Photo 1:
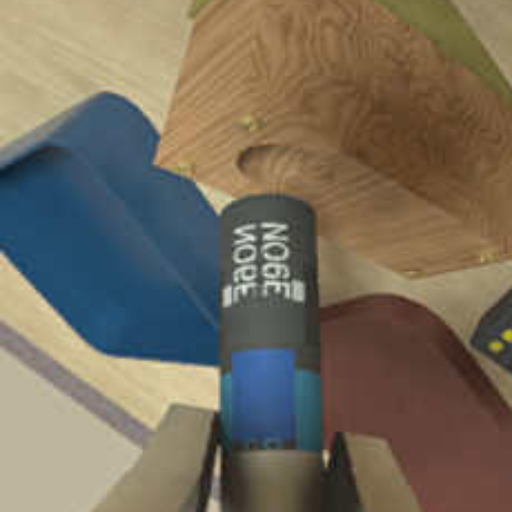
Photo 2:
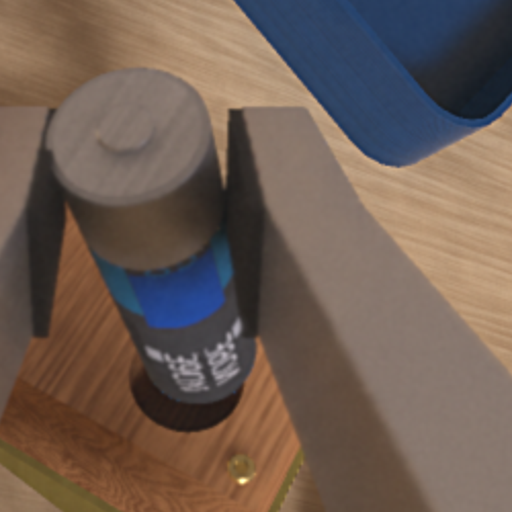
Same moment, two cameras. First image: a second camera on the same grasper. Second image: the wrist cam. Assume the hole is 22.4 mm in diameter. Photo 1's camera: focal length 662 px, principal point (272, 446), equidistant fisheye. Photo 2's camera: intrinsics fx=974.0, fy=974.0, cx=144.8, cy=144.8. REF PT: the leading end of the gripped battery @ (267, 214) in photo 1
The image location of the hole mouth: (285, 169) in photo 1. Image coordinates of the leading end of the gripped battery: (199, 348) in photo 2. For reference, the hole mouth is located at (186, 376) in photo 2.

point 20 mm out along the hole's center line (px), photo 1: (270, 249)
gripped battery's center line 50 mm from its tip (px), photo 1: (271, 441)
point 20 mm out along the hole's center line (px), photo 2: (190, 329)
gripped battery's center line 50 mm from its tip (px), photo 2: (153, 212)
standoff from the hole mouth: 12.0 mm
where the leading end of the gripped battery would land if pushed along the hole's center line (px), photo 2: (196, 375)
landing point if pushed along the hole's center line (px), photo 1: (276, 168)
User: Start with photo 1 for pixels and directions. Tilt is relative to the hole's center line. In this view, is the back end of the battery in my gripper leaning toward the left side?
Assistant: No
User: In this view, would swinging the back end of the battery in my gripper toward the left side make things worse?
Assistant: No
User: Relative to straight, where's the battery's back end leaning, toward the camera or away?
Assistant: It's leaning toward the camera.
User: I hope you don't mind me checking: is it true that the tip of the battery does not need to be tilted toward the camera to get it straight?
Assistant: No
